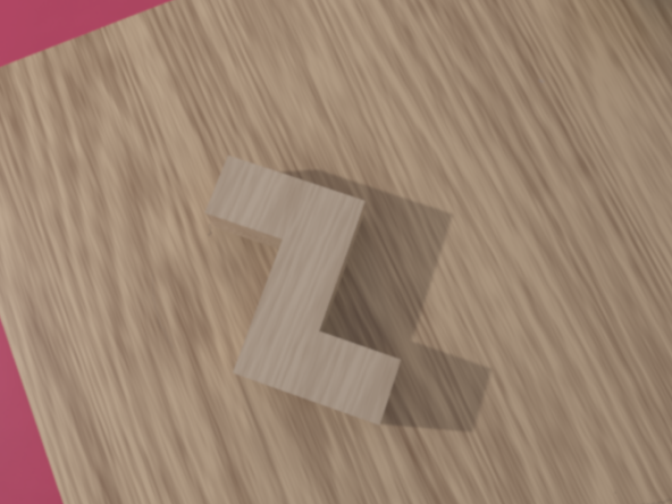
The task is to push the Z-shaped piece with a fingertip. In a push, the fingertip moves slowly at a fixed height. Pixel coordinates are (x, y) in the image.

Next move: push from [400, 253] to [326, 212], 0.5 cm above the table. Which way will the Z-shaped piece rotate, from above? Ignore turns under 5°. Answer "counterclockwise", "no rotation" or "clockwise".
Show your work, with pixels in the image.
In the image, it goes mostly left.
The center of mass is at [302, 289].
The push's line passes above the center of mass.
Pushing left, above the center of mass, turns it counterclockwise.
Answer: counterclockwise
